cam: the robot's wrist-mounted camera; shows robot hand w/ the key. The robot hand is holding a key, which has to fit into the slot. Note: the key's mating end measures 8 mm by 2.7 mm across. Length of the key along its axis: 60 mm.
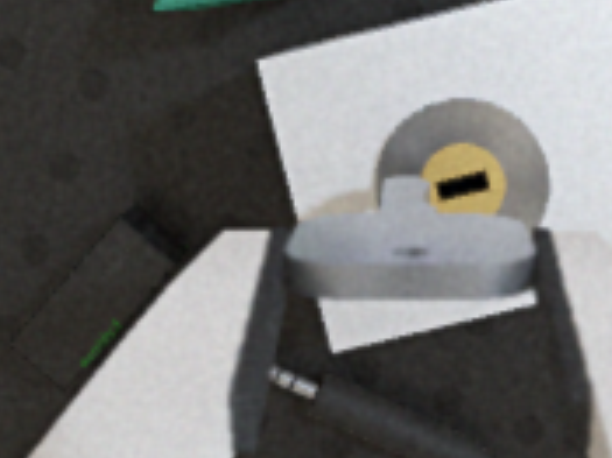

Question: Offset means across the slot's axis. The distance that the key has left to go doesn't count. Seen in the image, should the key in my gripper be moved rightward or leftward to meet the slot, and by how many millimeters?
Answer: Rightward, 9 mm

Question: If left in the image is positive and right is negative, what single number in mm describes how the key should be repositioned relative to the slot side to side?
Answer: -9 mm

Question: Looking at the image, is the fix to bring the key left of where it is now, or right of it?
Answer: The fix is to bring it right.

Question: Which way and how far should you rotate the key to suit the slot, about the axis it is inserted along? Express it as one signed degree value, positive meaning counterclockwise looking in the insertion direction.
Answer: +14°

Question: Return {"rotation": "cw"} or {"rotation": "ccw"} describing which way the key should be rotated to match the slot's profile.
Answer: {"rotation": "ccw"}

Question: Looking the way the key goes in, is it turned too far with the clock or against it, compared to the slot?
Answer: With it

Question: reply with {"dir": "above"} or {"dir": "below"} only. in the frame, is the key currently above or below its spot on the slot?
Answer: {"dir": "above"}
